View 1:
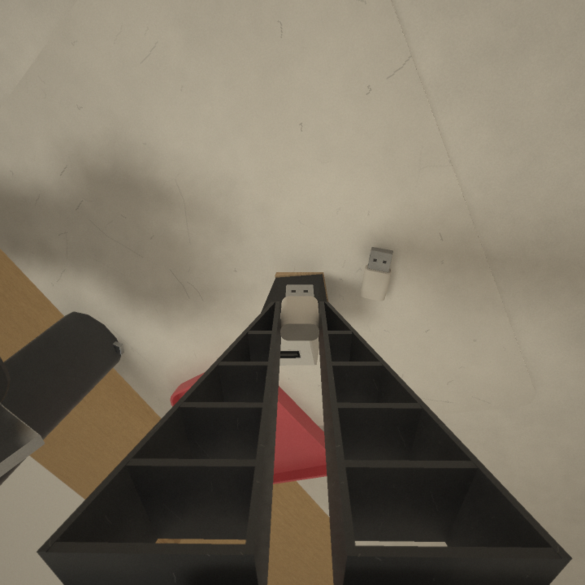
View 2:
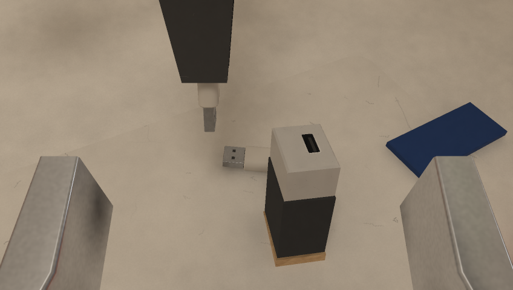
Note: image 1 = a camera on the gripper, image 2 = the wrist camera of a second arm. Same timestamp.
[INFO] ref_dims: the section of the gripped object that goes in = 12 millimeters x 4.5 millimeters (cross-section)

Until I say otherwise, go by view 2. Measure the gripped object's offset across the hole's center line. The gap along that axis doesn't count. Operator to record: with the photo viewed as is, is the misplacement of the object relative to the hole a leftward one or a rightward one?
Leftward
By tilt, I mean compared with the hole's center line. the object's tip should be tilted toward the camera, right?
no
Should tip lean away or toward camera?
away
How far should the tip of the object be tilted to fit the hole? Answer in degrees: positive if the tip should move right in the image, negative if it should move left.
-2°
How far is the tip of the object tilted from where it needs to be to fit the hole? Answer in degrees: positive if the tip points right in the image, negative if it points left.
+2°
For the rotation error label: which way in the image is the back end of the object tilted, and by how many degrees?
Left, 2°
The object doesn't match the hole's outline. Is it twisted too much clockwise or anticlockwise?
clockwise
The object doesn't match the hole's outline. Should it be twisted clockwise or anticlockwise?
anticlockwise
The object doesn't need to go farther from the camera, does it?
No, it doesn't.
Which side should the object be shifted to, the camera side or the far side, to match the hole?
The camera side, 4.7 mm.
